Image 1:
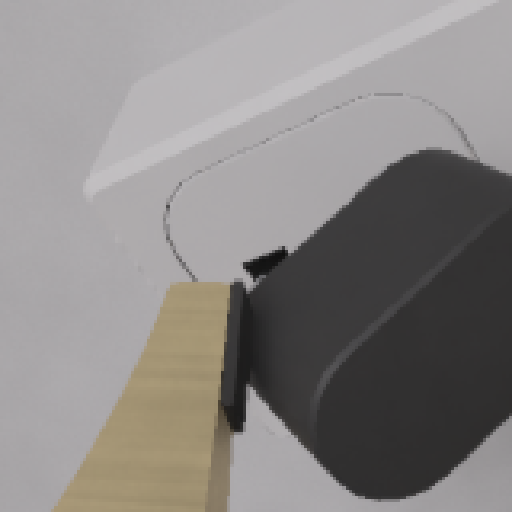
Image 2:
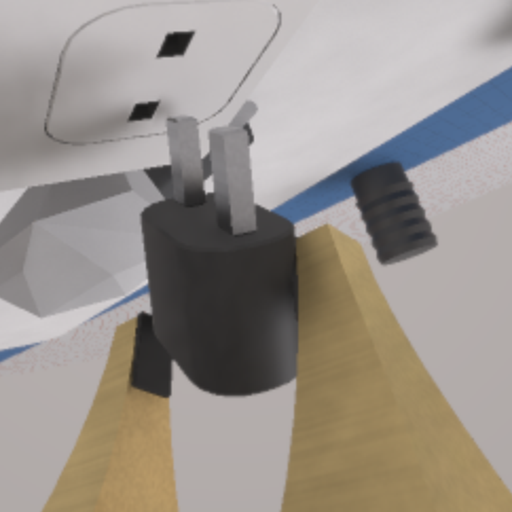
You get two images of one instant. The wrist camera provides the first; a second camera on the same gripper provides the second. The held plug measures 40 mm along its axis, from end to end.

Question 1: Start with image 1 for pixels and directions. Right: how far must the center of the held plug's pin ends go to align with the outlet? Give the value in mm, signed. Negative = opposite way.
3

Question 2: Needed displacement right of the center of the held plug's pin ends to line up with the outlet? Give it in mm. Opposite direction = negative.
3

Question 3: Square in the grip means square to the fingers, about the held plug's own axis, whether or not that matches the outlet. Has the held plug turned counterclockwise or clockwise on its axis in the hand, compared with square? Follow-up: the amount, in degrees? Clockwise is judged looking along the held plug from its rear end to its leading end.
Counterclockwise, 36°

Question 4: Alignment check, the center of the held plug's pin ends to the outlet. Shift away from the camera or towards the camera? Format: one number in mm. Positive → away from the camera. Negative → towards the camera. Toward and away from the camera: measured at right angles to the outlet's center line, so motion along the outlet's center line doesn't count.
5

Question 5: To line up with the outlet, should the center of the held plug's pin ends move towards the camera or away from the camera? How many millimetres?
Away, 5 mm

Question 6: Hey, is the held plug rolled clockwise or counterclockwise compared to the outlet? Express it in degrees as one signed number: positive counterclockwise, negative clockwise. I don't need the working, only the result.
4

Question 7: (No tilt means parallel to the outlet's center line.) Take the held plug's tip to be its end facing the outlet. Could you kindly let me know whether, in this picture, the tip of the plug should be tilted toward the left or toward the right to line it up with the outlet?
The tip should be tilted toward the right.

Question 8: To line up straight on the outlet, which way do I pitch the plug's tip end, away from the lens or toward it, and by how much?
Toward the lens, 21°

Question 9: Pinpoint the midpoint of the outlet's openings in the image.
[340, 238]

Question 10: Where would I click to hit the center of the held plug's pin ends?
[316, 244]

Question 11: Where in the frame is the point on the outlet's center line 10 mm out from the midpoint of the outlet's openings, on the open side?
[335, 282]

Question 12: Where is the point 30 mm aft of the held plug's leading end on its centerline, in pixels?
[425, 320]

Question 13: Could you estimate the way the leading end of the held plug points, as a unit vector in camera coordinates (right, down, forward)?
[-0.46, -0.10, 0.88]

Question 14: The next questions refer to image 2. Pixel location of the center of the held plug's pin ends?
[202, 122]

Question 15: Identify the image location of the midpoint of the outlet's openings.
[158, 80]

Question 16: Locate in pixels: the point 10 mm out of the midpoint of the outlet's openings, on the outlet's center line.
[174, 132]

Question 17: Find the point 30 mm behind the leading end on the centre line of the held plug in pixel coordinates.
[219, 291]

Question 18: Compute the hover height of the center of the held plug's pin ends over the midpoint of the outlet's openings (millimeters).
9 mm

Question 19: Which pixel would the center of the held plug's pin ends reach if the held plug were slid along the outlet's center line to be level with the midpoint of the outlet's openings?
[187, 78]

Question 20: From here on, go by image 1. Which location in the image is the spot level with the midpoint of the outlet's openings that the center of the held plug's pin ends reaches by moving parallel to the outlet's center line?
[321, 207]
